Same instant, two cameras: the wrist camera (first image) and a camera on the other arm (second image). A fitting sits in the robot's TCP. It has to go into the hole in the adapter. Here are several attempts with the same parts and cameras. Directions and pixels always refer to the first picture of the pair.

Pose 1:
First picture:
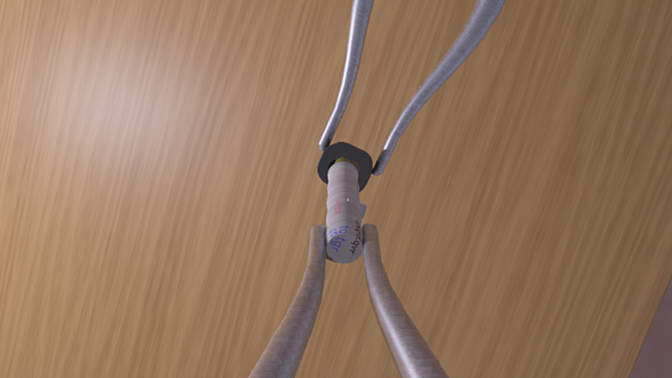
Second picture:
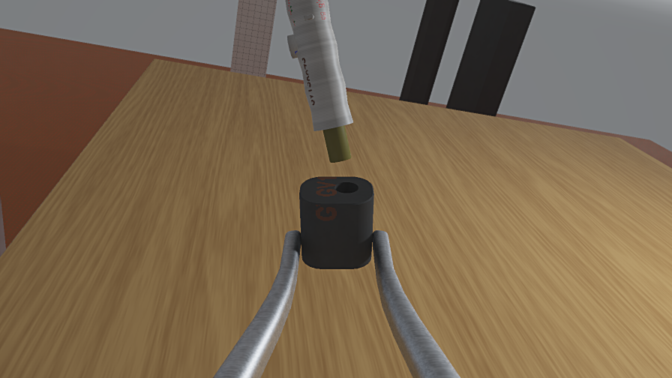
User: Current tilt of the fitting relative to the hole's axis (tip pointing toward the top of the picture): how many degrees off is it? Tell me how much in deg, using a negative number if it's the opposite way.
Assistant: 20
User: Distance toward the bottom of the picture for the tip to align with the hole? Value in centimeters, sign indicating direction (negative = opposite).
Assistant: 0.21
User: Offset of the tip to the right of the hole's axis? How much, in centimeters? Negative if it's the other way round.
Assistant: 0.29
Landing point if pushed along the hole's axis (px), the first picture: [344, 162]
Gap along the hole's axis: 0.98 cm

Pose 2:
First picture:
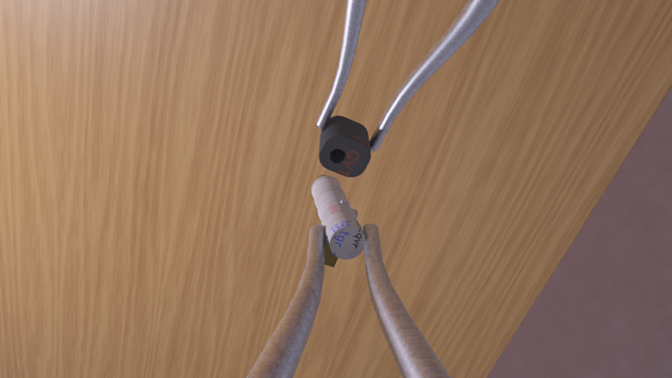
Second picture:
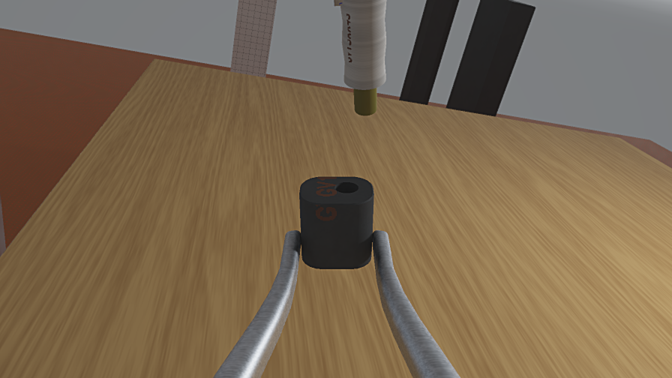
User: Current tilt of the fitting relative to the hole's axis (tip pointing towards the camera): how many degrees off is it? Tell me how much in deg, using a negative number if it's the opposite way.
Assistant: -11
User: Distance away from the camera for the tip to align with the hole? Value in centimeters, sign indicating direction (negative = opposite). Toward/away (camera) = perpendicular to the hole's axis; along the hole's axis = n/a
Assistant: -0.03
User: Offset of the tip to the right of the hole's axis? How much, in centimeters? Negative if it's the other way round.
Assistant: -0.53
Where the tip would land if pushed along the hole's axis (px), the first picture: [324, 156]
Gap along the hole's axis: 2.17 cm

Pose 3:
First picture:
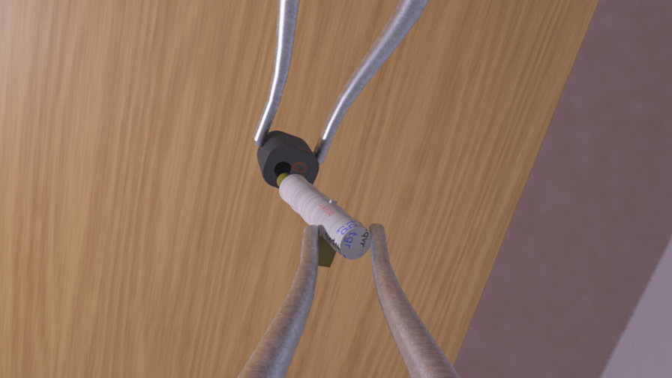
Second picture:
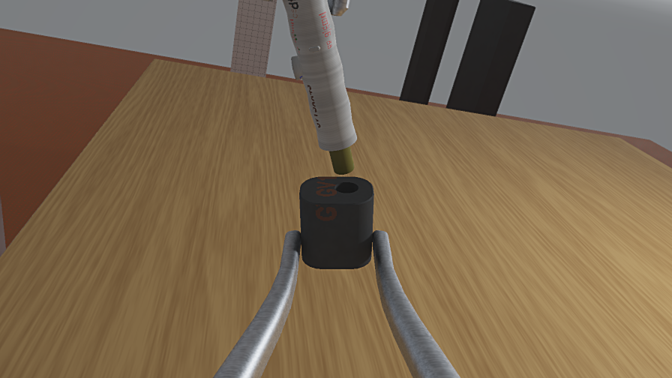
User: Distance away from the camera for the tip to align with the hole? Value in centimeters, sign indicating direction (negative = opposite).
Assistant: -0.21
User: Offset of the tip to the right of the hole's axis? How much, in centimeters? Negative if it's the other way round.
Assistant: -0.10
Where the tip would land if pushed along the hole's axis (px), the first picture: [282, 176]
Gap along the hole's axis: 0.45 cm

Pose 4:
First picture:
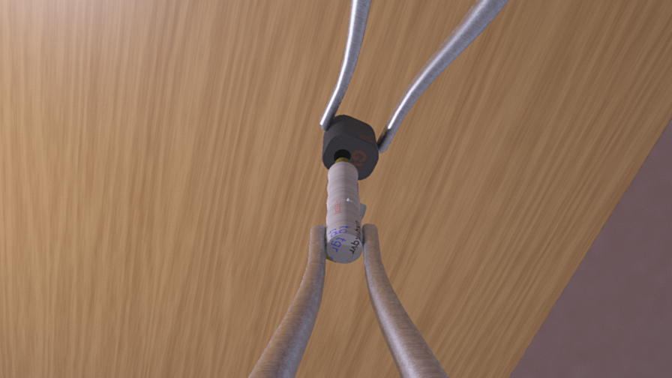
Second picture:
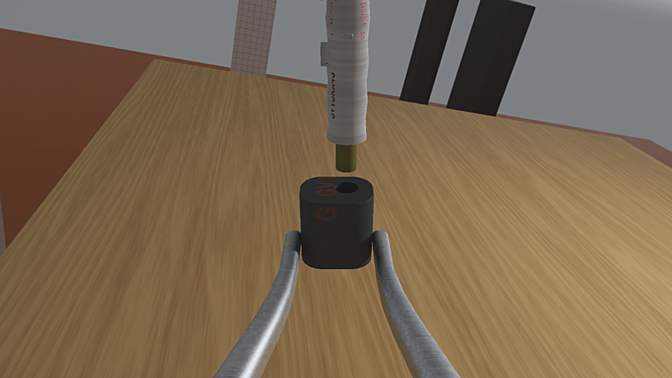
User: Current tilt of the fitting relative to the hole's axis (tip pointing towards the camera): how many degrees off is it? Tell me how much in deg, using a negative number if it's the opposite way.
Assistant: 0
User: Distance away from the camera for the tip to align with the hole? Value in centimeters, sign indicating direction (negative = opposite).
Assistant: -0.04
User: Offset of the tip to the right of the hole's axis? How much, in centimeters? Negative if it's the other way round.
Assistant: 0.00
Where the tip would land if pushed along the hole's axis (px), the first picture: [342, 158]
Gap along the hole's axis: 0.58 cm

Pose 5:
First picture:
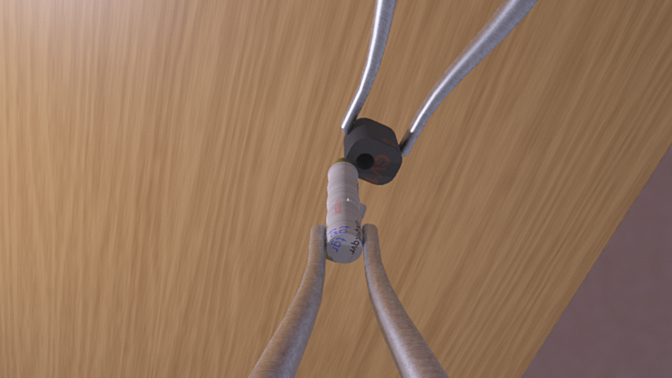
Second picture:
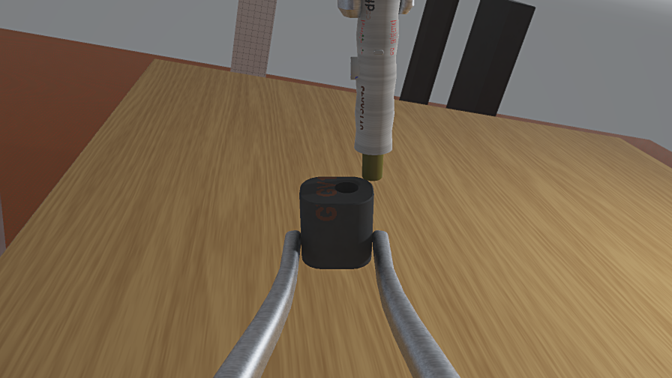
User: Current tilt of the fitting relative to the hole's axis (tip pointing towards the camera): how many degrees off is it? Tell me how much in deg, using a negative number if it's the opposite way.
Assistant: 0
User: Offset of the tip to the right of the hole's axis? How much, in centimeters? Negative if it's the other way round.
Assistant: -0.83
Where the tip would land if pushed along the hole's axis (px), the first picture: [342, 163]
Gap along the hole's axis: 0.14 cm
